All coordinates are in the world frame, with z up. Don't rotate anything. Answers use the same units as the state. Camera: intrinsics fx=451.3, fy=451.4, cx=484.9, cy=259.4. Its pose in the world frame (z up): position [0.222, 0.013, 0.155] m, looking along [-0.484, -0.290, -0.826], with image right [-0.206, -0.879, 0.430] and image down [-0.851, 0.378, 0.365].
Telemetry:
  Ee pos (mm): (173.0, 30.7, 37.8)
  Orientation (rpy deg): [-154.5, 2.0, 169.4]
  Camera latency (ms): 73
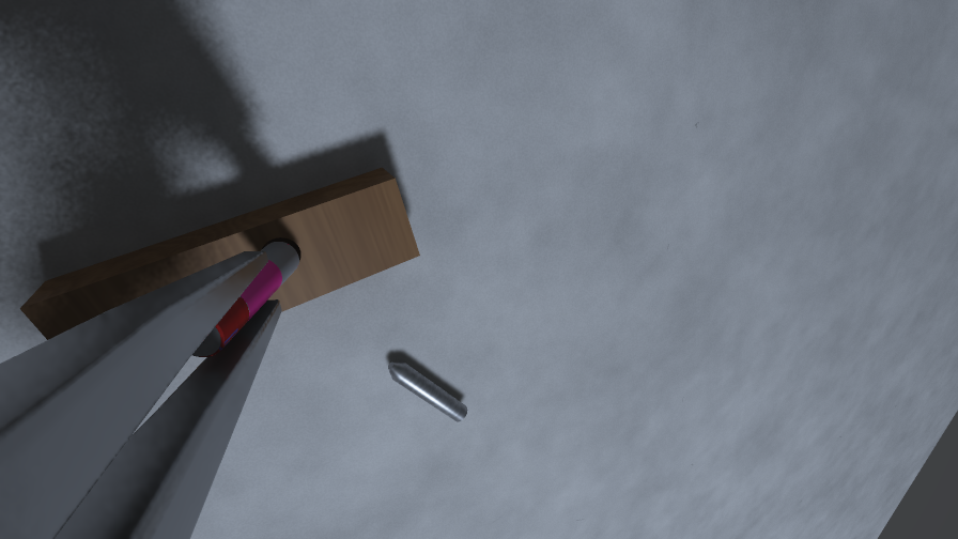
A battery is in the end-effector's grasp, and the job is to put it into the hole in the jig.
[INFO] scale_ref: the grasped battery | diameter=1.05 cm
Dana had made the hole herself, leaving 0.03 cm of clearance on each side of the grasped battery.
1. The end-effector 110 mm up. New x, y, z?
(173.0, 30.7, 147.8)
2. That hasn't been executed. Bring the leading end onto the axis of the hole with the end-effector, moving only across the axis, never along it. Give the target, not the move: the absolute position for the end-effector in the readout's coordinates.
(173.0, 30.7, 37.8)
